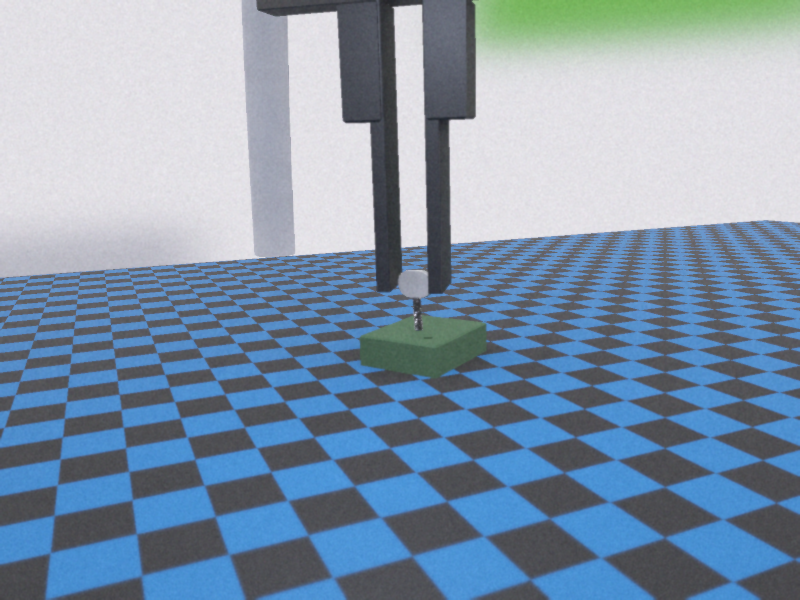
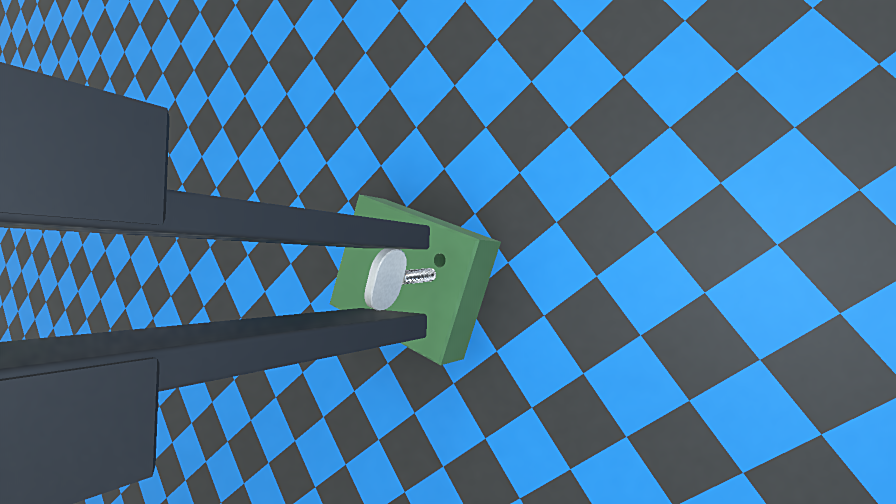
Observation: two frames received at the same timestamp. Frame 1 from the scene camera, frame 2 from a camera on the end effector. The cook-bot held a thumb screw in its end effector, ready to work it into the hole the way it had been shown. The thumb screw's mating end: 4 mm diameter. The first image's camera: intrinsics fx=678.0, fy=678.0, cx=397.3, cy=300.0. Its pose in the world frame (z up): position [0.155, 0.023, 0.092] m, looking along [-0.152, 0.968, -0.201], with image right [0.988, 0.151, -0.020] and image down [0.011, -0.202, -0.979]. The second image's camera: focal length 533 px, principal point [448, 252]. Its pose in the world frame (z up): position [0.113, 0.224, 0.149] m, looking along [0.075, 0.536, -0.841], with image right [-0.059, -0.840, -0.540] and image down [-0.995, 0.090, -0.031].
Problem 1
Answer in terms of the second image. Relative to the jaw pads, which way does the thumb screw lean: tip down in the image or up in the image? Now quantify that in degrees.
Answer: up, 3°
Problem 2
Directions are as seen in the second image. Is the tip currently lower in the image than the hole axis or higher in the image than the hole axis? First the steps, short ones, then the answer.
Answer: Tip at [430, 274], hole at [439, 260]
Gap along the axis ≈ 3.3 mm
Pushed straight in, it lands at [437, 274]
Its miss has a component of 14.2 px down in the image
Scale that way ≈ 3.31 px/mm
Offset = 14.2 / 3.31 = 4.3 mm
Answer: lower
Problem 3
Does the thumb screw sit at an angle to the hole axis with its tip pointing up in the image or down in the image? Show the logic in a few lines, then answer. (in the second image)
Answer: Tip at [430, 274]
20 mm back along its center line: [388, 278]
If it were straight, that would be at [388, 274]
The difference has a component of 4.0 px down in the image
At about 3.76 px/mm, that's 4.0 / 3.76 = 1.1 mm
Its back end leans asin(1.1 / 20) = 3° that way, so its tip points up in the image
Answer: up
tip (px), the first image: [418, 330]
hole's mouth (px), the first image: [428, 337]
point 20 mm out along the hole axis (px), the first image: [427, 293]
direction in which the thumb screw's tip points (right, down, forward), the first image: [0.07, 0.98, 0.19]
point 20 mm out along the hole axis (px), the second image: [398, 259]
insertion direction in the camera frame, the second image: [0.54, 0.03, 0.84]
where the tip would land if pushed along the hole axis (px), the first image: [418, 337]
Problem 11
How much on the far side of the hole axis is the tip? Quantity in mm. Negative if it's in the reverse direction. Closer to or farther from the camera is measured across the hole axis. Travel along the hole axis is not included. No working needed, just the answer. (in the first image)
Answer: 1.7
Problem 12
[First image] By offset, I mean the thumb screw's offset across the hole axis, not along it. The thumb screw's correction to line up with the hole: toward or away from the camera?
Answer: Toward
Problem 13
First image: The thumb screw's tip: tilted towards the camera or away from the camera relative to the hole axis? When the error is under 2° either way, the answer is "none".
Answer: none
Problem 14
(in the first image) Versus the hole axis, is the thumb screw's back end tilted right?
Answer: no
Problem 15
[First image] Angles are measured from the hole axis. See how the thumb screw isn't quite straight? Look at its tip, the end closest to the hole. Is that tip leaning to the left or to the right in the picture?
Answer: Right
